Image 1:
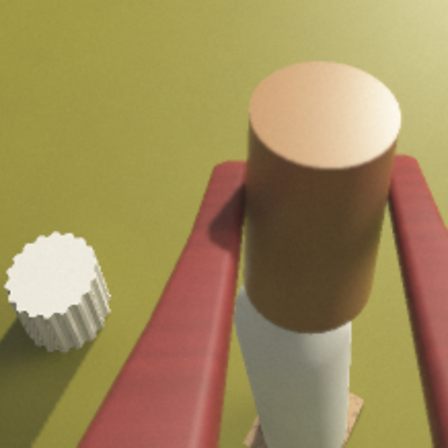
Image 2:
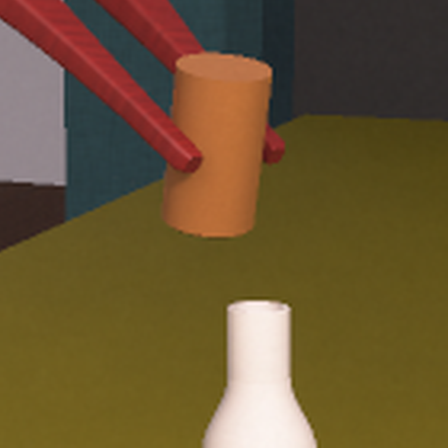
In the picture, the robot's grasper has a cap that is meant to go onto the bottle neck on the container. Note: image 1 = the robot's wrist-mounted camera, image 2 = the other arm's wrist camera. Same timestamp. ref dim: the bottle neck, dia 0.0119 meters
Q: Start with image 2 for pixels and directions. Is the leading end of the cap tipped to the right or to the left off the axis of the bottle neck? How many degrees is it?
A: left, 7°
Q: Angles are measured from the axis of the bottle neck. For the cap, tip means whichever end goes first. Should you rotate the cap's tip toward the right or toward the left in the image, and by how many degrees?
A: Toward the right, 7°
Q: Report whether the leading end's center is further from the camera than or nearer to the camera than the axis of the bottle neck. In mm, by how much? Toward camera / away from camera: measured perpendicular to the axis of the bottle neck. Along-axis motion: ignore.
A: further, 5 mm
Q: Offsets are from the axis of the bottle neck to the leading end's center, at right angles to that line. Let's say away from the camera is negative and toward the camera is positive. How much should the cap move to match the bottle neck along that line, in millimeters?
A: +5 mm
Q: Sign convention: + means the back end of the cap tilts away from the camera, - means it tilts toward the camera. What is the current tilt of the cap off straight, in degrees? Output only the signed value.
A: -15
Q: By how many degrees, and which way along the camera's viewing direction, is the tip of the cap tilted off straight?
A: 15° away from the camera
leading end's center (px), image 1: (307, 275)
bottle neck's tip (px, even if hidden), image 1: (286, 252)
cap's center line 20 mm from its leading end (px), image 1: (318, 176)
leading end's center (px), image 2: (207, 220)
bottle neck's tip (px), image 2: (258, 306)
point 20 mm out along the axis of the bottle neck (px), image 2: (257, 203)
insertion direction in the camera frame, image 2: [0.02, 1.00, 0.09]
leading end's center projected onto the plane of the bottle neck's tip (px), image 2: (208, 301)
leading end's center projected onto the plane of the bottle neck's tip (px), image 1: (310, 315)
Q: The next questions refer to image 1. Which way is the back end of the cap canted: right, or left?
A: It's canted right.
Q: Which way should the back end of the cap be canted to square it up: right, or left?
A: It should be canted left.
